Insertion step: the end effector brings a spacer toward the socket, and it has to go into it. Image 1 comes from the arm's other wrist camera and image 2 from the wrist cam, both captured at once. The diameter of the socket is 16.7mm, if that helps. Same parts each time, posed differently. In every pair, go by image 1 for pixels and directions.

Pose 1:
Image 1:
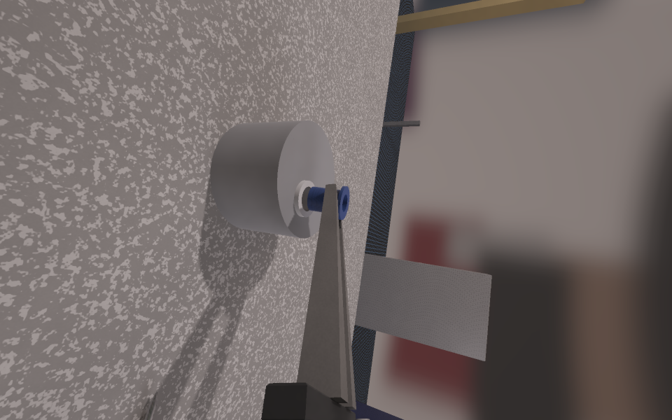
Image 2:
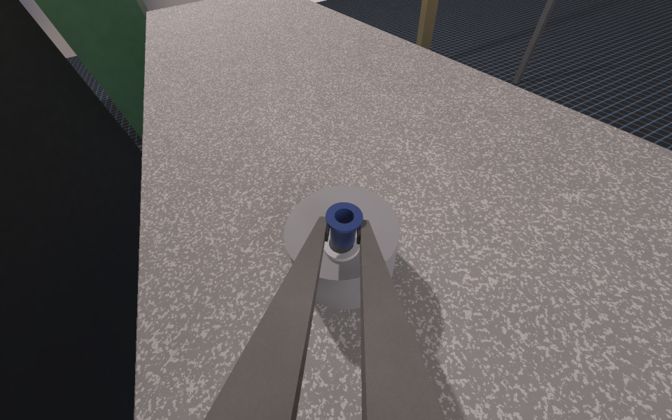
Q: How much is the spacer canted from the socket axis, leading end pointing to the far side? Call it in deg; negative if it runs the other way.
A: -6
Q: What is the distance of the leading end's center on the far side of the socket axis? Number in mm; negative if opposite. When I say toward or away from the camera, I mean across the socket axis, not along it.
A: +1.6
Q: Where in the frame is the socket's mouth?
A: (307, 199)

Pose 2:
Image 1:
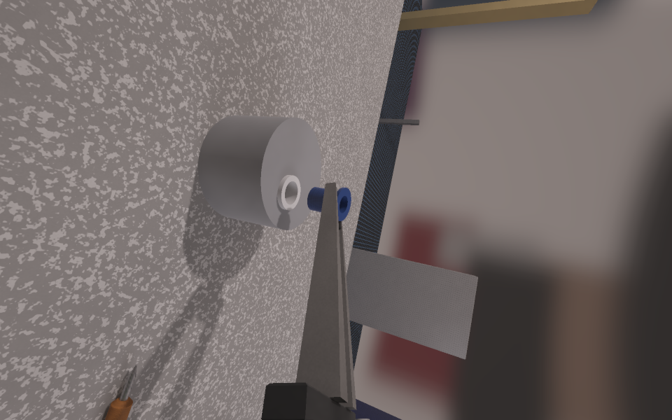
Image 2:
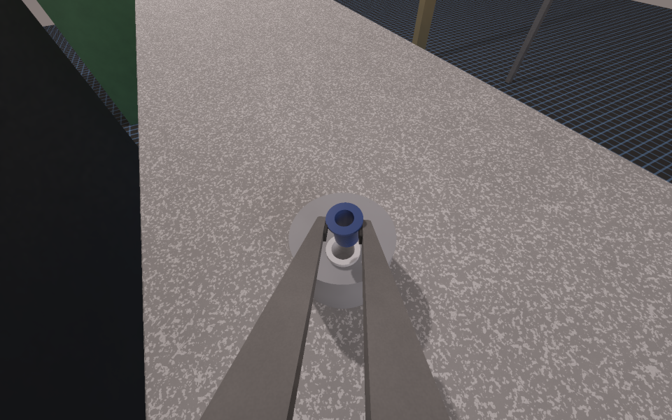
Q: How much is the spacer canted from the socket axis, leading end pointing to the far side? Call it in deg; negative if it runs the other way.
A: +6
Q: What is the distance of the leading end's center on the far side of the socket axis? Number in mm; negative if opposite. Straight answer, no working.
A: +2.3
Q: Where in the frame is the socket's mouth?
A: (291, 193)
